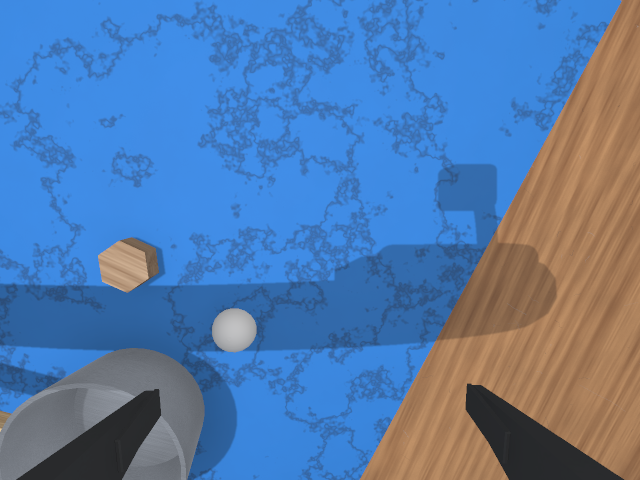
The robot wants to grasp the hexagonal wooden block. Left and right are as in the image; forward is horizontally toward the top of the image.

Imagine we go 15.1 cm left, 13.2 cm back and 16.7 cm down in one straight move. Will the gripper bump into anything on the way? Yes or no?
Yes
